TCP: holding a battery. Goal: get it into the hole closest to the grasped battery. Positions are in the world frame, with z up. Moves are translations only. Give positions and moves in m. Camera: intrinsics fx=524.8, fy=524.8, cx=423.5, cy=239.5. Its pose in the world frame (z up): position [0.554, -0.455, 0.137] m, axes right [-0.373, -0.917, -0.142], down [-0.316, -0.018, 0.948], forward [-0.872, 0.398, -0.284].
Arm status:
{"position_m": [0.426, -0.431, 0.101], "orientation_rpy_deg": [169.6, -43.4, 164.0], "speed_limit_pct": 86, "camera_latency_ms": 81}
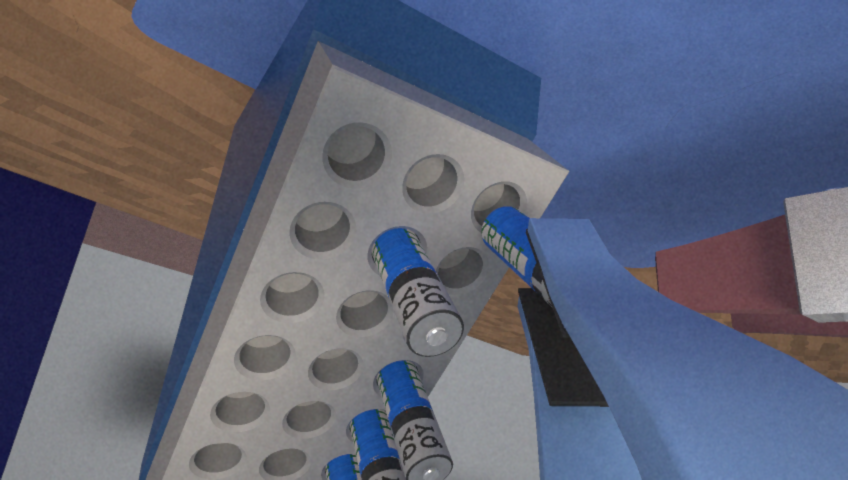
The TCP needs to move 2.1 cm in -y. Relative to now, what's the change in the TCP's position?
[0.000, -0.021, 0.000]
